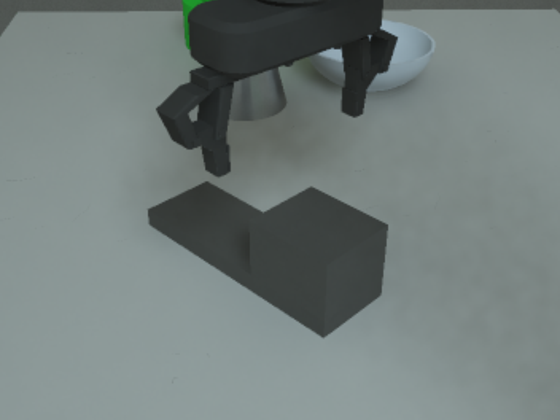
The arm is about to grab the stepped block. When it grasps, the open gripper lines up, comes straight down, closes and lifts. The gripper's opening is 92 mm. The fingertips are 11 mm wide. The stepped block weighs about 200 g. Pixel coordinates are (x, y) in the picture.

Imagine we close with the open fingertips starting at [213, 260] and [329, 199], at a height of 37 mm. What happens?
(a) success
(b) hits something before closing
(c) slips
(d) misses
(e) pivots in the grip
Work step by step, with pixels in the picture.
Way in: clear.
The fingers overlap it by 15 mm from their tips.
Width at the pads: 52 mm
Once gripped, the pads press on it head-on.
Weight: about 200 g
Center of mass: [288, 250], 5 mm horizontally from the middle of where it's gripped
The pads can hold that.
Answer: a
